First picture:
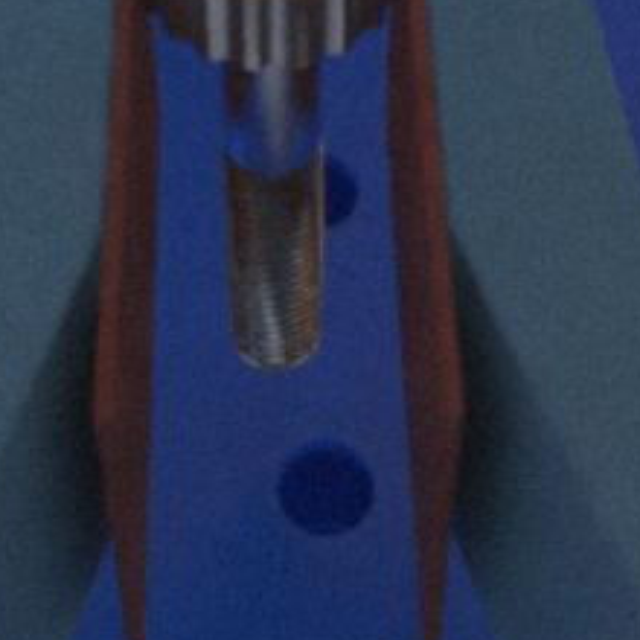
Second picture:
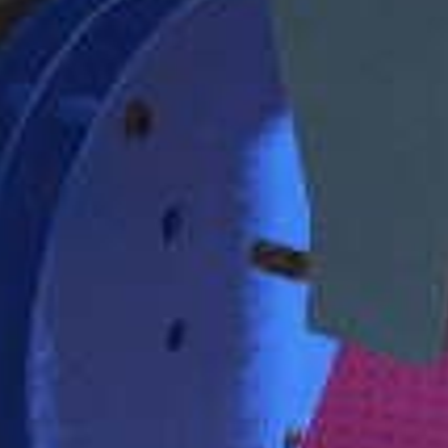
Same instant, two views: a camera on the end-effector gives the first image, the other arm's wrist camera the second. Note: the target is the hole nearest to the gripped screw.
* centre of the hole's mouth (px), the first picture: (325, 487)
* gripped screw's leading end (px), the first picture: (276, 333)
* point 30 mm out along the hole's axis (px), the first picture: (325, 272)
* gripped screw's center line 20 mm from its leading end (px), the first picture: (272, 151)
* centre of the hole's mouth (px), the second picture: (172, 223)
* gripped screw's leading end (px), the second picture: (254, 252)
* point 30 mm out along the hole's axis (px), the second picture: (315, 257)
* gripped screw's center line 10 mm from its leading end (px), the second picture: (302, 267)
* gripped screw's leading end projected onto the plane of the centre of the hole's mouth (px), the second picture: (181, 235)
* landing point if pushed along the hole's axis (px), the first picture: (280, 440)
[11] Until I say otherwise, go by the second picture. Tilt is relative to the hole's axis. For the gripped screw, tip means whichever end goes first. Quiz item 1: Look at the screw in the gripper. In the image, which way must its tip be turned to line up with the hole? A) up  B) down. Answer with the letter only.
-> B
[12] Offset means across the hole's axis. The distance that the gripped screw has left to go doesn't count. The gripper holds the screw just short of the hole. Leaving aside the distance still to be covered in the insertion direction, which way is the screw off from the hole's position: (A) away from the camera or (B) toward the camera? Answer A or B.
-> A
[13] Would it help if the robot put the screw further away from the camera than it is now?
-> No
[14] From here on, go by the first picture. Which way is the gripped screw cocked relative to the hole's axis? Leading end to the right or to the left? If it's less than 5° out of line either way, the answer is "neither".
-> neither
